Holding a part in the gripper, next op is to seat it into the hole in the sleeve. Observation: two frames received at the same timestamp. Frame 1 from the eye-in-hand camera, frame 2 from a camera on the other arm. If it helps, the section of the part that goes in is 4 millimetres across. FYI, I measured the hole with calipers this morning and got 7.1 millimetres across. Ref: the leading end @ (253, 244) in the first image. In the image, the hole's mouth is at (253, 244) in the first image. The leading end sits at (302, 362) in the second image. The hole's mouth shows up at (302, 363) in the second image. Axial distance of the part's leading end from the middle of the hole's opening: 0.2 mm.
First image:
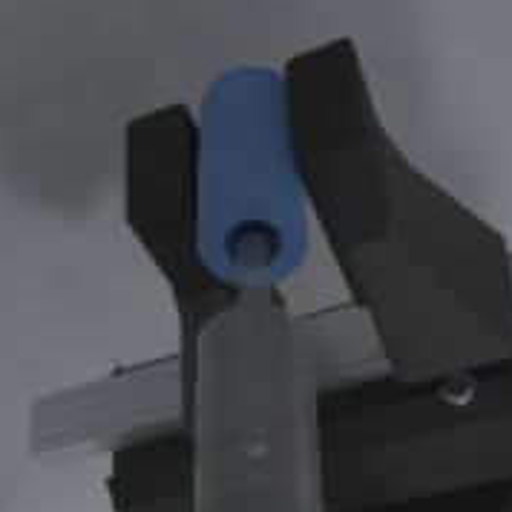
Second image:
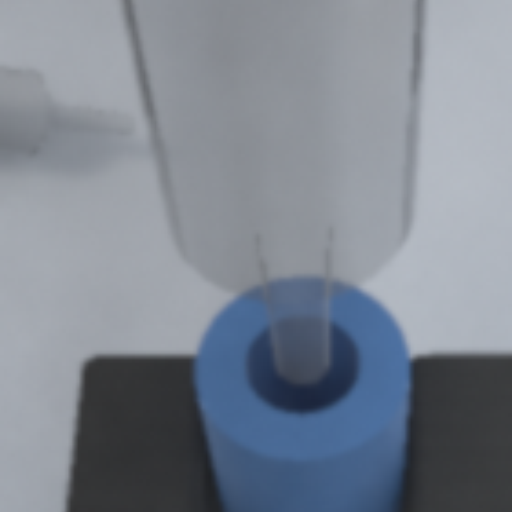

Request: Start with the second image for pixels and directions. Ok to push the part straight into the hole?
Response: Yes. It's lined up and straight, so push it straight in.
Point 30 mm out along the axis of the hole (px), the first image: (257, 449)
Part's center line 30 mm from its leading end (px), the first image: (257, 450)
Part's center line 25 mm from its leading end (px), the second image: (280, 64)
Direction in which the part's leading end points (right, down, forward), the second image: [0.01, 0.56, 0.83]
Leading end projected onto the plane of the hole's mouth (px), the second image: (302, 363)
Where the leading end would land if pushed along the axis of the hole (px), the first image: (253, 244)
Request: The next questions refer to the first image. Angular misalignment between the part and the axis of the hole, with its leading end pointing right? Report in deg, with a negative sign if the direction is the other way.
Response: 0.0
